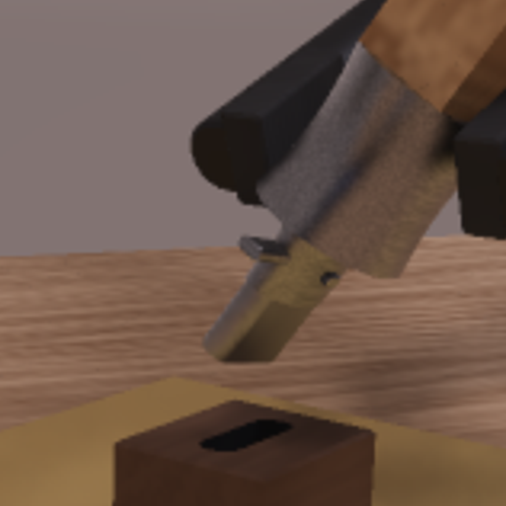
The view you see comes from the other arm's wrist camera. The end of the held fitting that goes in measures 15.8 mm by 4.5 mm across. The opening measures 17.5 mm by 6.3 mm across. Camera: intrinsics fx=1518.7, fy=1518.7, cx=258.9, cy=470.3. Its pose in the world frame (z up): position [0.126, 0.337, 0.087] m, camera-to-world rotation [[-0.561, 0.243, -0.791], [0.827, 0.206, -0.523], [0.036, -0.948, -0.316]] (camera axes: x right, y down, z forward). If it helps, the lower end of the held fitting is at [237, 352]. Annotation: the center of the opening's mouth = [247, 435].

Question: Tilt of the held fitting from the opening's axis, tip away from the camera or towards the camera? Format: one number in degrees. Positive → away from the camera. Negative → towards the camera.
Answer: +9
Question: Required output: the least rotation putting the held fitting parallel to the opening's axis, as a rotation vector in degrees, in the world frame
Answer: [32, 12, 0]
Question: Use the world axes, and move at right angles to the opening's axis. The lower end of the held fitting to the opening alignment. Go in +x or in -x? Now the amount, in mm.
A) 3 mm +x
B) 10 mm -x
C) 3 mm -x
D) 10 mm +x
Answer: C
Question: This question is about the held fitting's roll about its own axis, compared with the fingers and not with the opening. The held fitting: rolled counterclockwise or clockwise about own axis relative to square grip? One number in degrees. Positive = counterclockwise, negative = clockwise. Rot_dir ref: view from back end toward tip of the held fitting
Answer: +4
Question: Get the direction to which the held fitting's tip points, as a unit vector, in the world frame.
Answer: [0.20, -0.52, -0.83]
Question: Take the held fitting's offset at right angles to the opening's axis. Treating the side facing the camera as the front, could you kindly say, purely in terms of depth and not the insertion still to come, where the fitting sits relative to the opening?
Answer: In front of it
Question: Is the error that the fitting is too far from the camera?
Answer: No
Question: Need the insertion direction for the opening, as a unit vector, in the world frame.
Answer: [0.00, 0.00, -1.00]
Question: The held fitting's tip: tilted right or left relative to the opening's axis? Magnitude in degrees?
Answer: 33° left
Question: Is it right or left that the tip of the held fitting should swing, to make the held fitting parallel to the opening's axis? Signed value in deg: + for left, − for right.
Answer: -33
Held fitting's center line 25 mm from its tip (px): [349, 203]
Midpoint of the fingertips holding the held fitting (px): [358, 175]
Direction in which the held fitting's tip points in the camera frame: [-0.57, 0.73, 0.38]
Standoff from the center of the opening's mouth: 12 mm
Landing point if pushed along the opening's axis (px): [234, 440]
